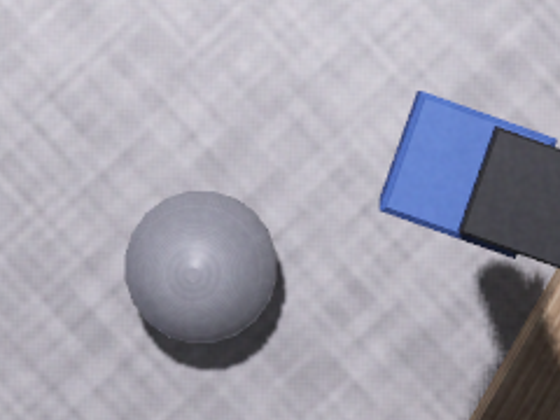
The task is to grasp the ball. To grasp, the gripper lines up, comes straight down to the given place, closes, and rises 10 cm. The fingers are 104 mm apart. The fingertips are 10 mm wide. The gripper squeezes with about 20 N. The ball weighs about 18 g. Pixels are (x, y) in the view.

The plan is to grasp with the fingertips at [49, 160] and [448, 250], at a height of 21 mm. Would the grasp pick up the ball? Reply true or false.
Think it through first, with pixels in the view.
Way in: clear.
The fingers overlap it by 13 mm from their tips.
They only catch its edge, so the first finger pushes it aside.
Answer: false
